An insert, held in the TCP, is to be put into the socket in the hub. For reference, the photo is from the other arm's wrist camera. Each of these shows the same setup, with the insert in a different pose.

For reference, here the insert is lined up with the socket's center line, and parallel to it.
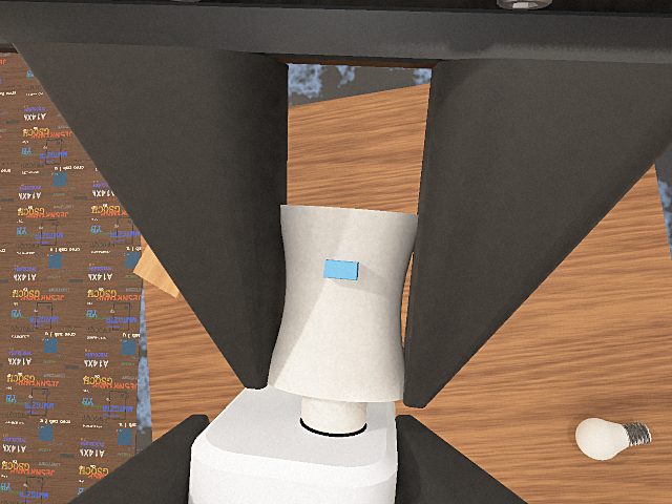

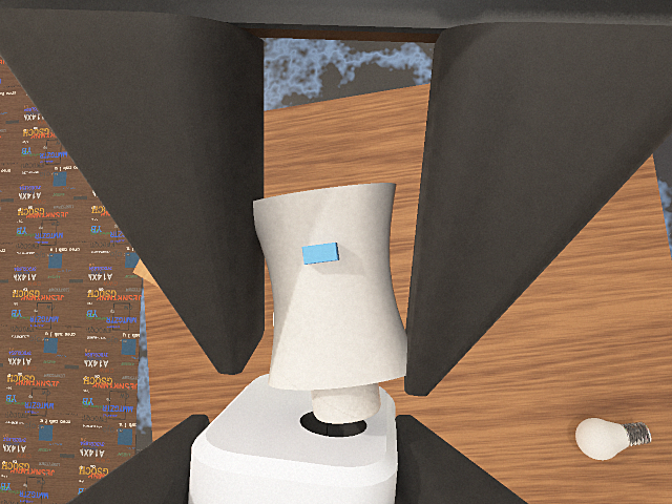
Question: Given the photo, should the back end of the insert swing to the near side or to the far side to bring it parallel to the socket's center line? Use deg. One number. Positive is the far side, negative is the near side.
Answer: -1
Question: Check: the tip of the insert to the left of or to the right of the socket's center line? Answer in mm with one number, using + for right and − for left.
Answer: 2
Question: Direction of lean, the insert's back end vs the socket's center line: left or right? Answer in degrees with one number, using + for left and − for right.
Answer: 12
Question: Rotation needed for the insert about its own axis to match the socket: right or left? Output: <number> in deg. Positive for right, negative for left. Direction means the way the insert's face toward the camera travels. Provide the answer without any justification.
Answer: 0
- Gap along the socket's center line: 3 mm

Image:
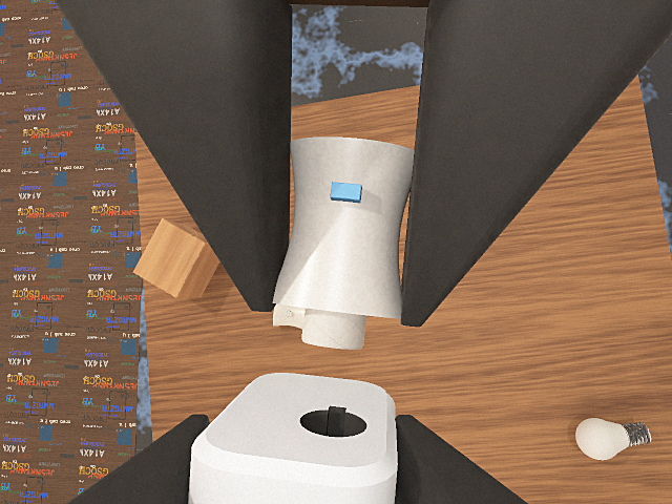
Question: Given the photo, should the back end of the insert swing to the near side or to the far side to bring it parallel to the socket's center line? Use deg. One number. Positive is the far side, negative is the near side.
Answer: -7
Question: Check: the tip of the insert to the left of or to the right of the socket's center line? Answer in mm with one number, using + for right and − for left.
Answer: -1
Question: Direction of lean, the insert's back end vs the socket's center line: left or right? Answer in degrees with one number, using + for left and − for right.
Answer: -2
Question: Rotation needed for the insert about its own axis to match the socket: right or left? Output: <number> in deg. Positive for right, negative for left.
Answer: 0
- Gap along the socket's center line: 11 mm

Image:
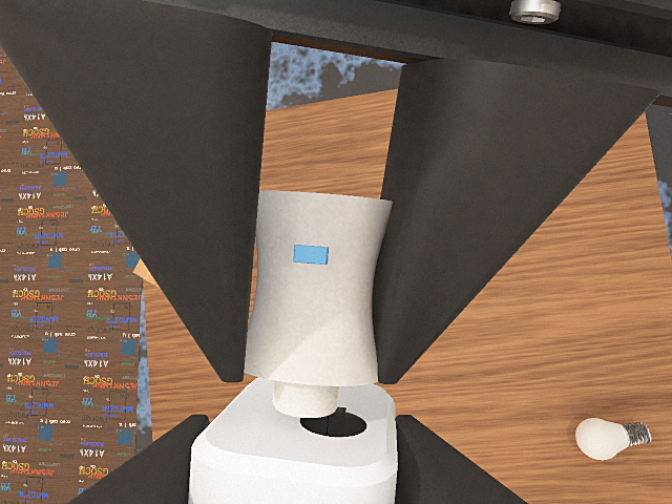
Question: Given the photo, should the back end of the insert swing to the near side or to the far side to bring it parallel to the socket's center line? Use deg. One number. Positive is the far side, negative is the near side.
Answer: 0
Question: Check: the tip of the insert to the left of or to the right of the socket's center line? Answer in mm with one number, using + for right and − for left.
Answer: -5
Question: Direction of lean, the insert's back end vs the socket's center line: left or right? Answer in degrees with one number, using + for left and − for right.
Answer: 0
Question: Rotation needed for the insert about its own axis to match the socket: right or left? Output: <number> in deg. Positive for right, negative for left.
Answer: -2
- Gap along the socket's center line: 2 mm

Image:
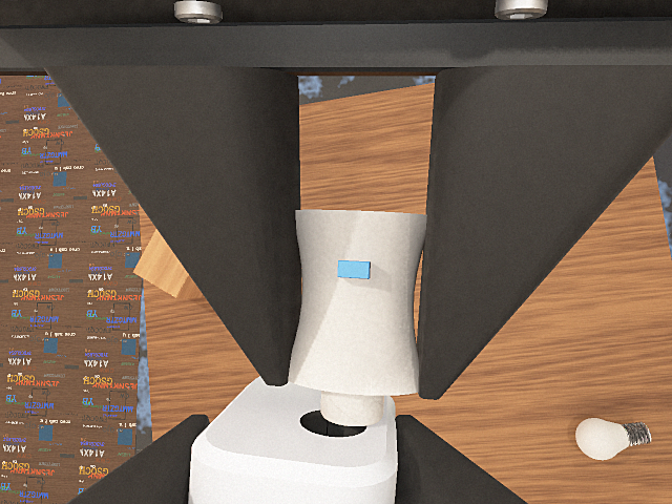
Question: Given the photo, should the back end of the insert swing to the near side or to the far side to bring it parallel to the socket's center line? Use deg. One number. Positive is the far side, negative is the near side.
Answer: 0
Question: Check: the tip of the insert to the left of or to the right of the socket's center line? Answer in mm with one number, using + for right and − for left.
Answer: 3
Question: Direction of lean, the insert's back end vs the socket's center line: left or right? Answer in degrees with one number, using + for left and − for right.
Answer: 2
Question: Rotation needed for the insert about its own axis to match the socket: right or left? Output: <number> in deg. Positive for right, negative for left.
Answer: 2
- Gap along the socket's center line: 0 mm

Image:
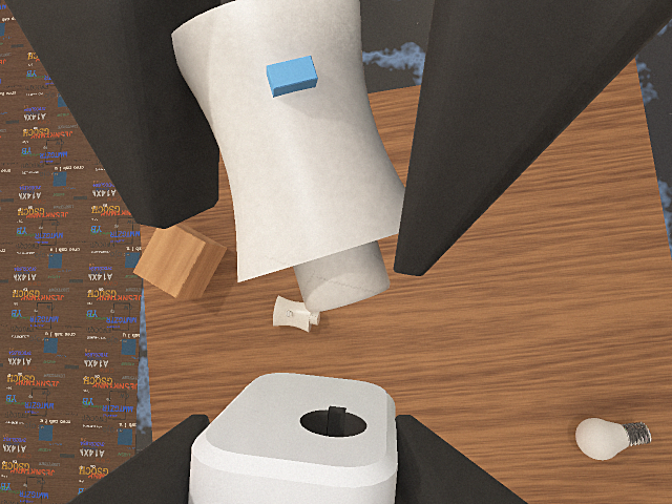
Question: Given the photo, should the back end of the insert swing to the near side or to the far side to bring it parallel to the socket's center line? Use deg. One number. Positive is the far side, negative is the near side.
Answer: -1
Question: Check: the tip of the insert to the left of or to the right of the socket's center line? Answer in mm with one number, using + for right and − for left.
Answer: 1
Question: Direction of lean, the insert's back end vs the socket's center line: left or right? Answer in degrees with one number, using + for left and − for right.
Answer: 22
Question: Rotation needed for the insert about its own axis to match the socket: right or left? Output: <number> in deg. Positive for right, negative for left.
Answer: -16
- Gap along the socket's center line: 22 mm

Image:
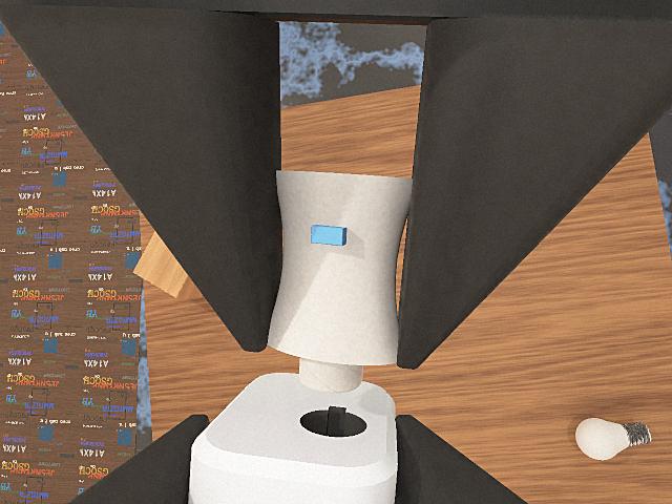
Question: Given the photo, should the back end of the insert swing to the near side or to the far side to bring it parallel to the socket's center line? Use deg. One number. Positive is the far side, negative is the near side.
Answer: 6
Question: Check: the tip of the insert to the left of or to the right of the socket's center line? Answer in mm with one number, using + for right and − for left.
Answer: -1
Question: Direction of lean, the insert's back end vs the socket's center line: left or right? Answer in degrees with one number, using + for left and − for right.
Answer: 0
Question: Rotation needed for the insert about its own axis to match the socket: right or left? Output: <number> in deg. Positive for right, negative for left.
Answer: 9
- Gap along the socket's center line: 6 mm

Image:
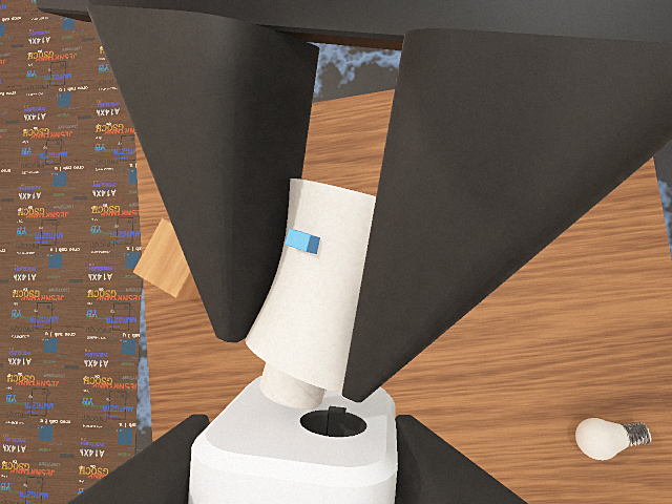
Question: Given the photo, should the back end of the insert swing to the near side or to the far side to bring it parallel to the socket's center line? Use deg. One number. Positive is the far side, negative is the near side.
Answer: 2
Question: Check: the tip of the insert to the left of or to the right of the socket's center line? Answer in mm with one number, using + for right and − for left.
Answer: -7
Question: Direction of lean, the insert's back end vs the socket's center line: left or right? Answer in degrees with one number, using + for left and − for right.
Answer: -11
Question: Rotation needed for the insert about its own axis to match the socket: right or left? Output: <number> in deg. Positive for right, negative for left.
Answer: 36
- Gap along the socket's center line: 4 mm
